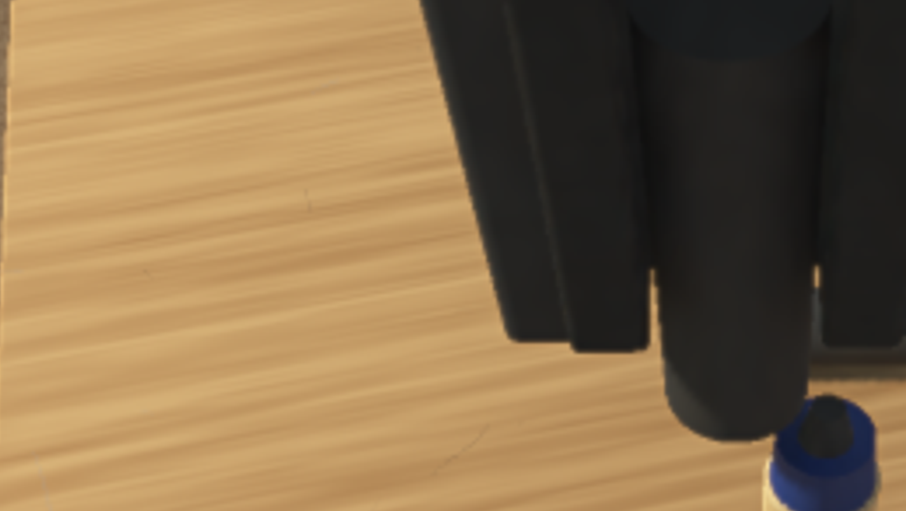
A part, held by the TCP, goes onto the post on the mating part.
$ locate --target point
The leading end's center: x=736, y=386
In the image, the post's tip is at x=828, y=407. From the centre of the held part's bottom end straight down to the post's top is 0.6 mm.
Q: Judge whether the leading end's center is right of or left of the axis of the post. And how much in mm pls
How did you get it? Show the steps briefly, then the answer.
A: Leading end at x=736, y=386, post at x=828, y=407
Gap along the axis ≈ 0.6 mm
Pushed straight on, it lands at x=736, y=389
Its miss has a component of 92.5 px left
Scale that way ≈ 8.27 px/mm
Offset = 92.5 / 8.27 = 11.2 mm
Answer: left, 11.2 mm
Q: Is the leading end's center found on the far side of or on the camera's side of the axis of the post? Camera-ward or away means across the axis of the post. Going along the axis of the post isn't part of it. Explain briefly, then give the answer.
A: Leading end at x=736, y=386, post at x=828, y=407
Gap along the axis ≈ 0.6 mm
Pushed straight on, it lands at x=736, y=389
Its miss has a component of 15.6 px away from the camera
Scale that way ≈ 6.62 px/mm
Offset = 15.6 / 6.62 = 2.4 mm
Answer: far side
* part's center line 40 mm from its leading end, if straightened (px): x=731, y=101
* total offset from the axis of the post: 11.4 mm
